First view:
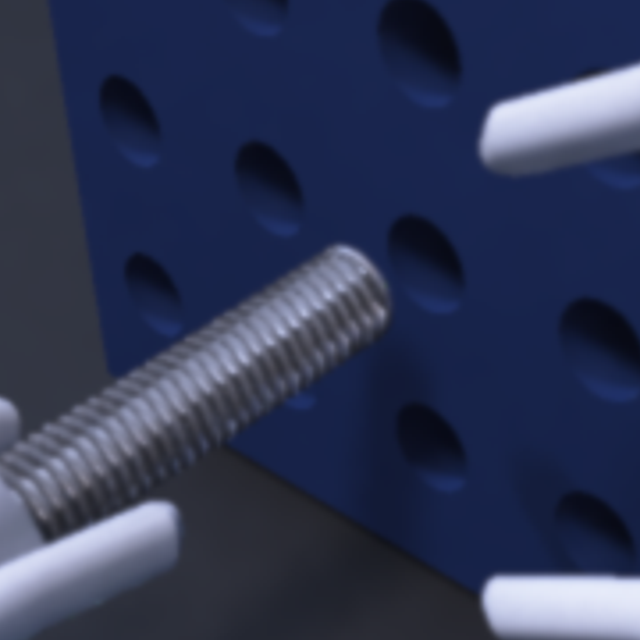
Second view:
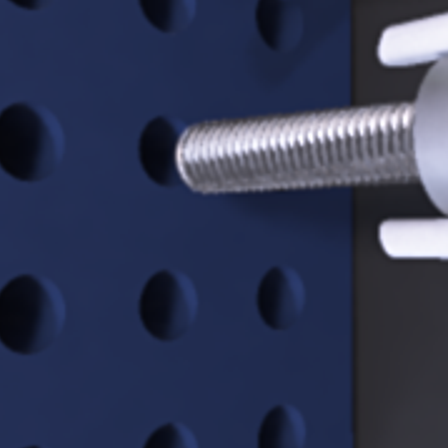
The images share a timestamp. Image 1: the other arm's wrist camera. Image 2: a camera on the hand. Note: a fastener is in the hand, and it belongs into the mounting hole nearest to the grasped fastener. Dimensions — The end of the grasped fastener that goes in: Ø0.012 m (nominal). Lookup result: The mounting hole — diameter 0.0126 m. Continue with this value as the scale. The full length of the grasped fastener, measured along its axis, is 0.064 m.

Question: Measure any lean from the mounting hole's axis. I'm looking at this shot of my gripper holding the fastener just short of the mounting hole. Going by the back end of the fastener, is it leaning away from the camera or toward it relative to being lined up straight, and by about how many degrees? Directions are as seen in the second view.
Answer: Away from the camera, 3.5°
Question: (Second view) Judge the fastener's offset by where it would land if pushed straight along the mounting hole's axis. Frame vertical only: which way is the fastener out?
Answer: Toward the bottom
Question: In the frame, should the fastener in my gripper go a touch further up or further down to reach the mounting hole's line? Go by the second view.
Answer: up
